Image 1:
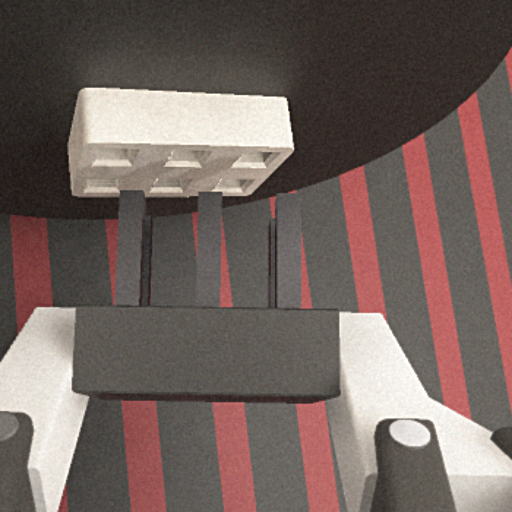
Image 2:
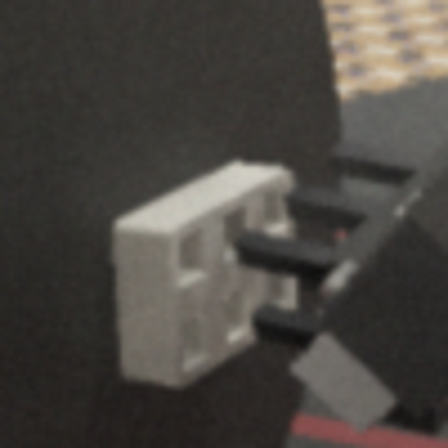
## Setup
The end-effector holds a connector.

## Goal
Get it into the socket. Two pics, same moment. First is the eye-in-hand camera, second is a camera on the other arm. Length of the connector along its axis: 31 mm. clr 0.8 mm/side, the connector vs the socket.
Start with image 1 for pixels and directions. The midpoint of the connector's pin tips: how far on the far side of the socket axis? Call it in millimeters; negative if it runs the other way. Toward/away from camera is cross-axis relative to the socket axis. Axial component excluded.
-4
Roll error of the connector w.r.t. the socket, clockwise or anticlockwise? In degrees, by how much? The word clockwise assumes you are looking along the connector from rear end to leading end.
18° anticlockwise
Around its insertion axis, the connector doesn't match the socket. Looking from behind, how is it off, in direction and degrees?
Counter-clockwise by 18°
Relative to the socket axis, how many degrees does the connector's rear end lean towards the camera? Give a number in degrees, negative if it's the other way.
+1
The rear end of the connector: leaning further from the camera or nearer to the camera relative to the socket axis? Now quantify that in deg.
1° nearer
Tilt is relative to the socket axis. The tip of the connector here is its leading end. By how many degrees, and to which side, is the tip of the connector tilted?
8° to the right
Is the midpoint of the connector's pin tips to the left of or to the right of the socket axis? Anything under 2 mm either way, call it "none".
Right
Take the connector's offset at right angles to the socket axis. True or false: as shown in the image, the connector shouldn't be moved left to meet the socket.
False
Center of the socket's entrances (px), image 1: [178, 173]
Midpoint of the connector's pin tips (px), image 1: [210, 208]
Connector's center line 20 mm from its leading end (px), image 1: [208, 329]
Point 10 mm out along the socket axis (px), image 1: [185, 228]
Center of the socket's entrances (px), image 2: [237, 274]
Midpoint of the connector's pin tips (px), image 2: [299, 237]
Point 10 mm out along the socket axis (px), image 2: [300, 283]
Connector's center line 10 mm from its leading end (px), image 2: [360, 250]
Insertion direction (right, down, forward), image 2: [-0.86, -0.22, 0.47]
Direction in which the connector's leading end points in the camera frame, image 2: [-0.78, -0.30, 0.54]
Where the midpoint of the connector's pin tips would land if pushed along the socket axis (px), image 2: [246, 230]
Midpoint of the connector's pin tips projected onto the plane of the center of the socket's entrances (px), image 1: [204, 160]
